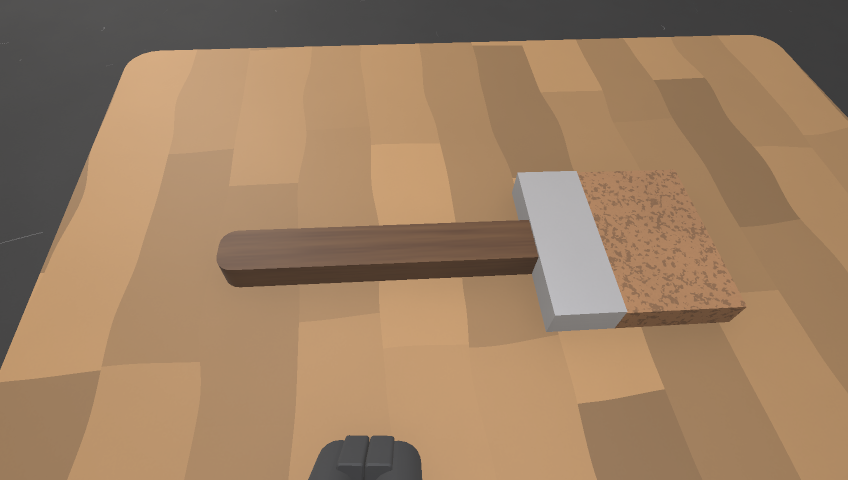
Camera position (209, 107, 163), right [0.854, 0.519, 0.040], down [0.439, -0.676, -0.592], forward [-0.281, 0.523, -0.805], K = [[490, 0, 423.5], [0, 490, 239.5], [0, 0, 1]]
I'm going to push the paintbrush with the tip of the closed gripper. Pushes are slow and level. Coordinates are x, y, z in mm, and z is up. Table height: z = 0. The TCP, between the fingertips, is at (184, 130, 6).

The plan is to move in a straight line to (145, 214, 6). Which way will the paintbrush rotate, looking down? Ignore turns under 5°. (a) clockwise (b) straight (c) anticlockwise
a

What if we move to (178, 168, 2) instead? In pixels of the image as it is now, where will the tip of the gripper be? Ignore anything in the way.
(419, 355)

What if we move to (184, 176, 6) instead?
(446, 341)

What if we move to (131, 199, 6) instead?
(360, 230)
